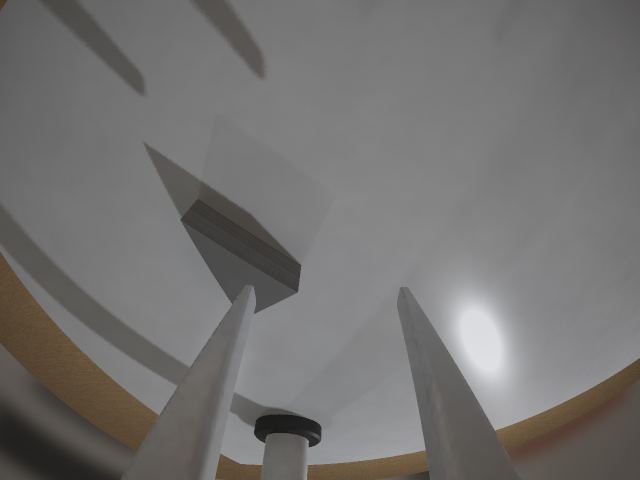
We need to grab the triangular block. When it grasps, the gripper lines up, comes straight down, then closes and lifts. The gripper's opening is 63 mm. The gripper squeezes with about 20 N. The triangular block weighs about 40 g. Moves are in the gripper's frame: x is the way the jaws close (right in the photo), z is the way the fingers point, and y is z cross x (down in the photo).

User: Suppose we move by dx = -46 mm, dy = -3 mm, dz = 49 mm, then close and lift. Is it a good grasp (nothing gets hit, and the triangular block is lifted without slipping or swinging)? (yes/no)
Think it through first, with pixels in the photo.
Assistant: Open fingertips: (198, 229) and (302, 229)
Their height above the table: 9 mm
Way in: clear.
The fingers overlap it by 17 mm from their tips.
Width at the pads: 18 mm
Once gripped, the pads press on it about 15° from head-on.
Weight: about 40 g
Center of mass: (245, 267), 28 mm horizontally from the middle of where it's gripped
The pads can hold that.
Answer: yes

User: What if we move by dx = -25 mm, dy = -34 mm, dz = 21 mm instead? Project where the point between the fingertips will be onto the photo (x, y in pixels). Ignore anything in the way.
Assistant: (270, 203)

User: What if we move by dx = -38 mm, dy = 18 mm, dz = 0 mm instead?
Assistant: (246, 320)
